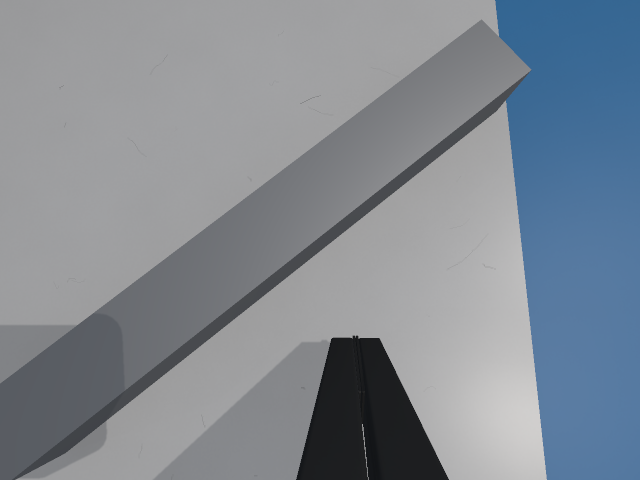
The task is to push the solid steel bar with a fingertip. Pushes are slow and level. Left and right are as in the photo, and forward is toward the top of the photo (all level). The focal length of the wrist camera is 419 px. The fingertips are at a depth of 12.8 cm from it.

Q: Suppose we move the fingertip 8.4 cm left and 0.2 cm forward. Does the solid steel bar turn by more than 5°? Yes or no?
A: Yes

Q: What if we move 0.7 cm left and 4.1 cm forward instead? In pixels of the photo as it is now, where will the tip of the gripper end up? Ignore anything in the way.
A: [332, 220]

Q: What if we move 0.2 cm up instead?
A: [355, 350]
